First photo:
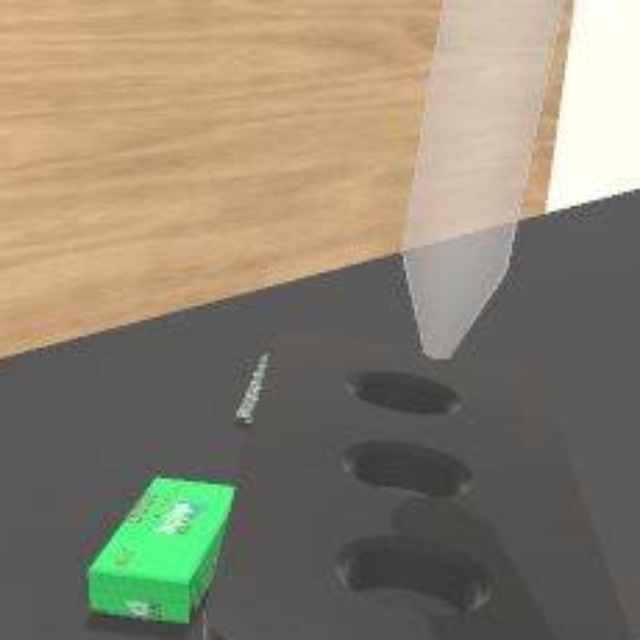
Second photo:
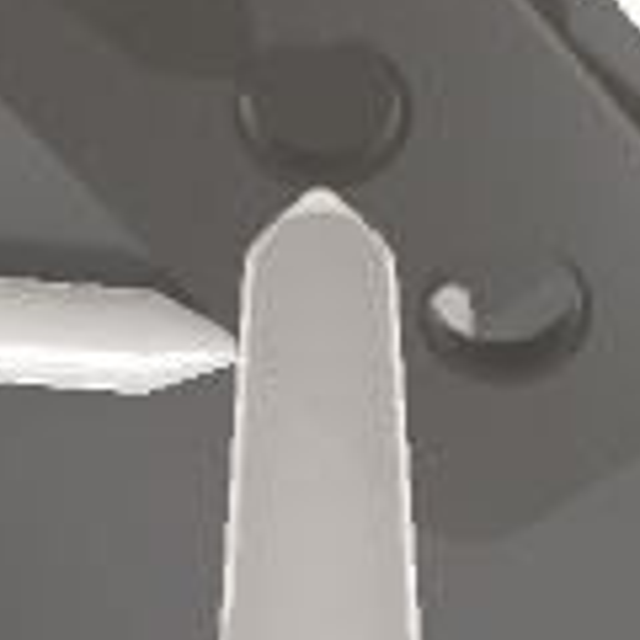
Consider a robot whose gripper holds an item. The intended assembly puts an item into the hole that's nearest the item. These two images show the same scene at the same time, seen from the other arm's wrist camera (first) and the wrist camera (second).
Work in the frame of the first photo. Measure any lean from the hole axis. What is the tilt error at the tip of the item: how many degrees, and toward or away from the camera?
2° toward the camera
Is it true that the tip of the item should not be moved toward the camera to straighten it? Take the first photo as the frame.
Yes
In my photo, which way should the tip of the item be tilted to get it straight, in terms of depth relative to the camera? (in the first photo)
Away from the camera
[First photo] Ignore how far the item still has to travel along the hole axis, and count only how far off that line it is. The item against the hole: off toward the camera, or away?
away
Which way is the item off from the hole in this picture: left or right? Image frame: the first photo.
right
